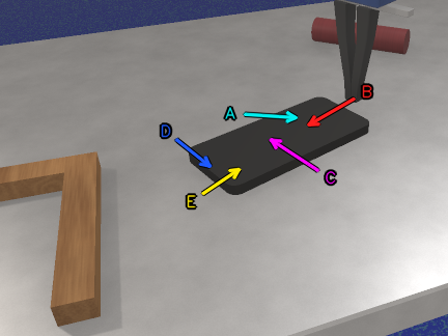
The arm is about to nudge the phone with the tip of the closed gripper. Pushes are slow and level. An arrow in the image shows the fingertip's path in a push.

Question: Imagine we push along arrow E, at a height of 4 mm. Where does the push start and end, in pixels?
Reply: From [203, 193] to [238, 169]

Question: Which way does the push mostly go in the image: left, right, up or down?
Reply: right

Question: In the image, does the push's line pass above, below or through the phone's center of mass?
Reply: Through it

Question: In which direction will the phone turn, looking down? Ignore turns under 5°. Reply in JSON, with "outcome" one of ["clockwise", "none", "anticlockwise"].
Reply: {"outcome": "none"}
